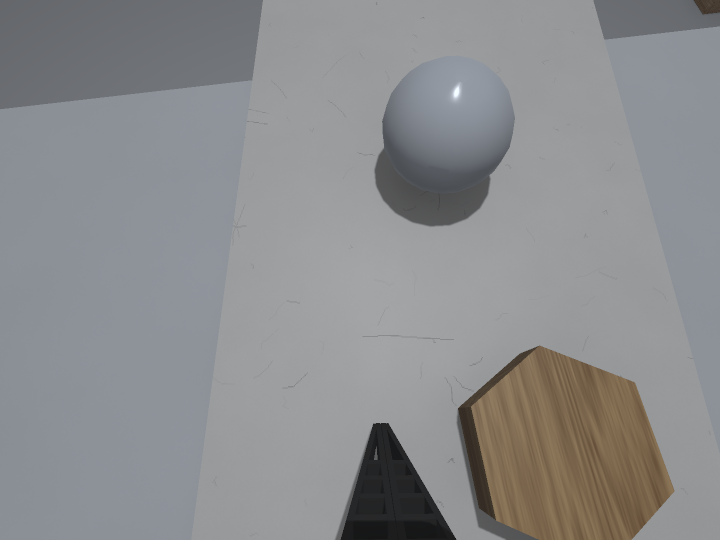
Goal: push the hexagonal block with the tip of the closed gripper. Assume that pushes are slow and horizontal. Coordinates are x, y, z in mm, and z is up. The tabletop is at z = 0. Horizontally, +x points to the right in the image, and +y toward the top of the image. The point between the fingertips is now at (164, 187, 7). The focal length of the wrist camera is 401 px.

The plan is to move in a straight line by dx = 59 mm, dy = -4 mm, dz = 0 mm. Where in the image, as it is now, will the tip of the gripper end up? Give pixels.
(529, 442)

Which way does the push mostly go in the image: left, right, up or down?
right

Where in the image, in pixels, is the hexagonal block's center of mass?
(556, 445)

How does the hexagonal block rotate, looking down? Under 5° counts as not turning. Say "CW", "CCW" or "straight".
straight
